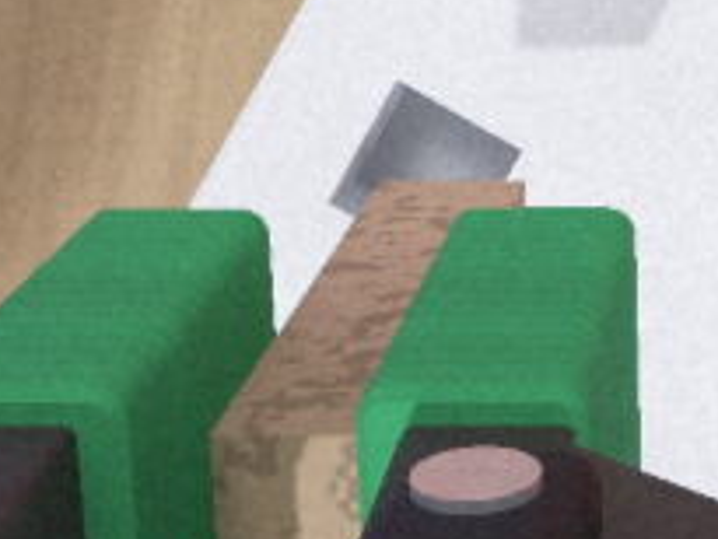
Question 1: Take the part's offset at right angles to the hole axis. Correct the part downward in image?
No

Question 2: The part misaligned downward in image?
Yes

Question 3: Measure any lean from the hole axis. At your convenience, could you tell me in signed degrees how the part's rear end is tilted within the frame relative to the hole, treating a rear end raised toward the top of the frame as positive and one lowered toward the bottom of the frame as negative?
-8.2°

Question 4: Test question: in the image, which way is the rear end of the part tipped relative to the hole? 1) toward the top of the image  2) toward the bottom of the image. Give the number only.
2

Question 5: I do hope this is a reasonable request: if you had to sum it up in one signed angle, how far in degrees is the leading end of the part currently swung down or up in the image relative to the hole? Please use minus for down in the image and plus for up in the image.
+8.2°

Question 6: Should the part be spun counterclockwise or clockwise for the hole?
Clockwise

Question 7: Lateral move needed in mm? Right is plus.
-4 mm

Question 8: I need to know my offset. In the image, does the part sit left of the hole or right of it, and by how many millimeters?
Right of it, 4 mm

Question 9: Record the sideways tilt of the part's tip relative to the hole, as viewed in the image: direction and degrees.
Right, 1.7°

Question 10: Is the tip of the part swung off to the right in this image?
Yes.
